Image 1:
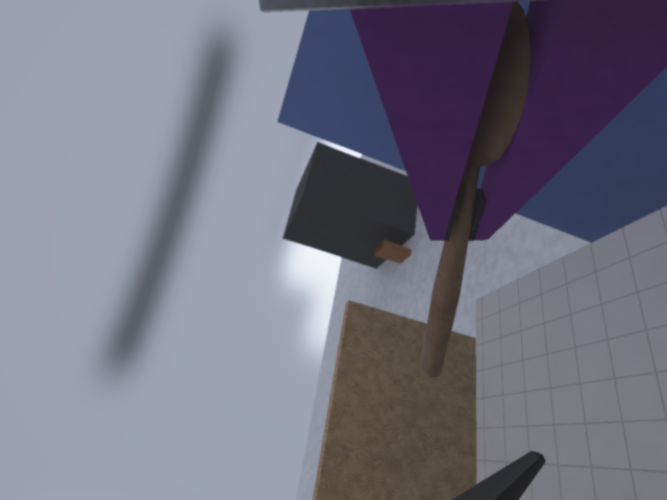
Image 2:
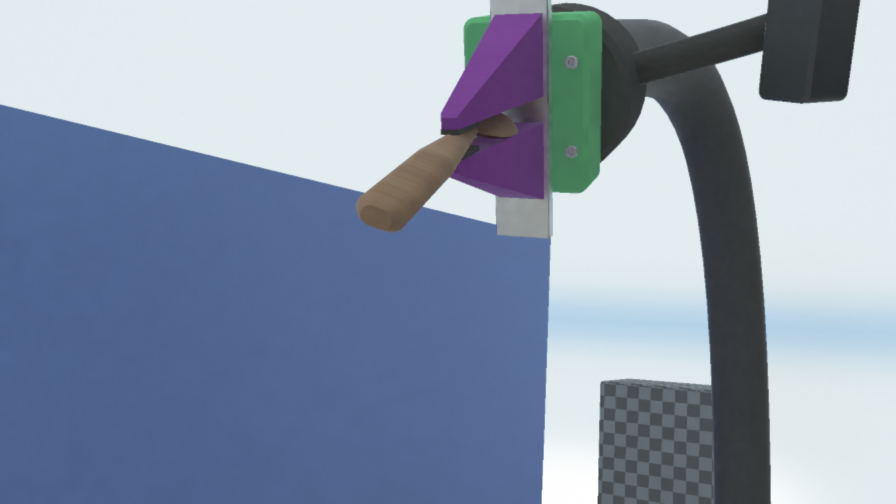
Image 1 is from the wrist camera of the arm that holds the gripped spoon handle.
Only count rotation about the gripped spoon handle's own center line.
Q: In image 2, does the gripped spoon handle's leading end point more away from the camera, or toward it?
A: Toward

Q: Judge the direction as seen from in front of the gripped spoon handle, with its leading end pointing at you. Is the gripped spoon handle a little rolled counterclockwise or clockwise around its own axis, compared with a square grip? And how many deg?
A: Clockwise, 21°

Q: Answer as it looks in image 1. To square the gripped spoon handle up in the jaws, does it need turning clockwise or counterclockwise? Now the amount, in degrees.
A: Clockwise, 21°
